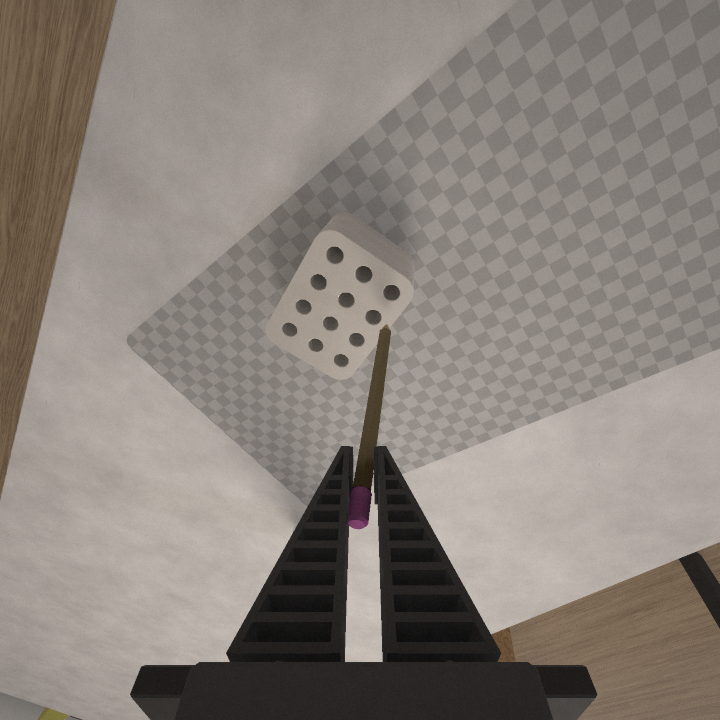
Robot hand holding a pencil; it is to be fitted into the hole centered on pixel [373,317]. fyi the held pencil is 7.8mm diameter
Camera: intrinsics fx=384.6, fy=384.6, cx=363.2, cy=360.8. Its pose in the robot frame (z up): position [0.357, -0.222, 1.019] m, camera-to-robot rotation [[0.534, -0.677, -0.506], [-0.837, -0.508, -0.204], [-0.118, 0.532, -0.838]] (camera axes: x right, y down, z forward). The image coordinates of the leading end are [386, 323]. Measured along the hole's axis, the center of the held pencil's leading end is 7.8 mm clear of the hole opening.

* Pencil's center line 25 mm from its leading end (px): [383, 346]
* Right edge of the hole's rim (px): [381, 319]
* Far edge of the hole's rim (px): [372, 324]
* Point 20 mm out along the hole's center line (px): [370, 332]
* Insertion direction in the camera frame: [0.12, -0.53, 0.84]
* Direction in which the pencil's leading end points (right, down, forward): [0.12, -0.59, 0.80]
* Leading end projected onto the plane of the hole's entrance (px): [387, 318]
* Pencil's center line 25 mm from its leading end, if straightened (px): [383, 343]
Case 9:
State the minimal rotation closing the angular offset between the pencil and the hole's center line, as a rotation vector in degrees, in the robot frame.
[-2, 4, 0]
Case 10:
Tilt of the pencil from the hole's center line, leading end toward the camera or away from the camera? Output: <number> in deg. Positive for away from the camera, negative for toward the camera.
-4
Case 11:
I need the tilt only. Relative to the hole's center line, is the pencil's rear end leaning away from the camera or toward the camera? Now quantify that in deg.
4 degrees away
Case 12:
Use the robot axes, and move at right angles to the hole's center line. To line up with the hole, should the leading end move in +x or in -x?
-x
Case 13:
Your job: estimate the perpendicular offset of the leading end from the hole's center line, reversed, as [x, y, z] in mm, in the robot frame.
[-4.8, 7.7, 0.0]
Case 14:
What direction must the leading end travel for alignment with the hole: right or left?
Left
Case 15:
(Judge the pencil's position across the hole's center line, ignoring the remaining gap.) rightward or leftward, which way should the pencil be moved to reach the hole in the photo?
leftward
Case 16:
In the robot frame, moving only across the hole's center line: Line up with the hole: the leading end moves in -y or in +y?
+y
